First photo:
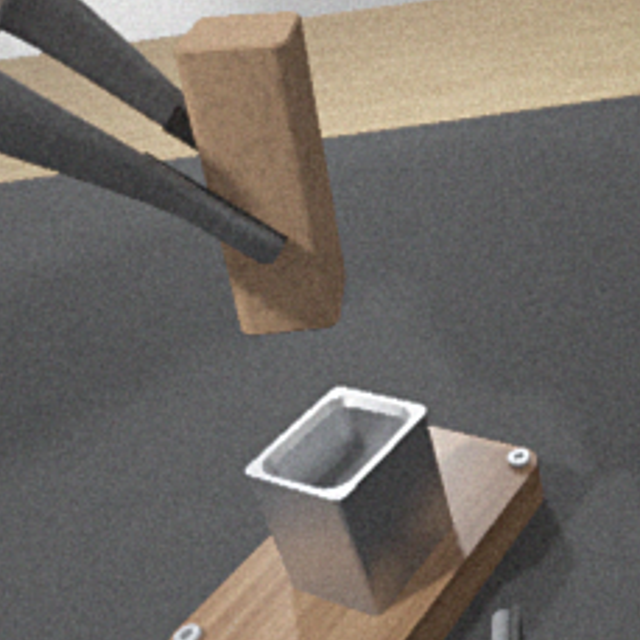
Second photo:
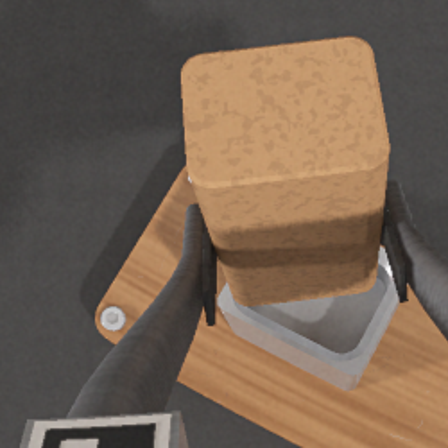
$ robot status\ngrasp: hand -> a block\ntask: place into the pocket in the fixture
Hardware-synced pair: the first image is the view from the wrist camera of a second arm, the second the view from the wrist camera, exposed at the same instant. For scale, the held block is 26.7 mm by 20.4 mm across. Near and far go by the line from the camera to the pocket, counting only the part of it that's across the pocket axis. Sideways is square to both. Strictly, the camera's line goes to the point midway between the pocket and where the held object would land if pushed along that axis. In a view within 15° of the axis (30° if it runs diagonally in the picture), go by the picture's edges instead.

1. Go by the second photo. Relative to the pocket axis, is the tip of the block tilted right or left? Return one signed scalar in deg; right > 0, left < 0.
1
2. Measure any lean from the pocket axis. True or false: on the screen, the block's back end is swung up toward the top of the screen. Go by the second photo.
True
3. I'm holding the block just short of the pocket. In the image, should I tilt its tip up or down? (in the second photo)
Up
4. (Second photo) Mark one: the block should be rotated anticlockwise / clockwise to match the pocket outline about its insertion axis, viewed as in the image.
clockwise
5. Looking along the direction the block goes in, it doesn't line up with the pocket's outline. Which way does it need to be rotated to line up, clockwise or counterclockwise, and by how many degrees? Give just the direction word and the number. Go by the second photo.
clockwise 35
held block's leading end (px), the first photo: [296, 302]
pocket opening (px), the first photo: [337, 439]
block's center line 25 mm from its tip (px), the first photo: [274, 197]
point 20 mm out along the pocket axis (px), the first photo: [315, 370]
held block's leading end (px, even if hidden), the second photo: [299, 249]
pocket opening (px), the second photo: [315, 285]
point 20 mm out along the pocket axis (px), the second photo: [315, 266]
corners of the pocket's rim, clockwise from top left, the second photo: [282, 213], [397, 270], [350, 359], [233, 299]
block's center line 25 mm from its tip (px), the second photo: [293, 200]
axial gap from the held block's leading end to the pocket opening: 36.6 mm
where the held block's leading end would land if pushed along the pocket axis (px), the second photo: [303, 287]
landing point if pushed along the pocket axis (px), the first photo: [338, 432]
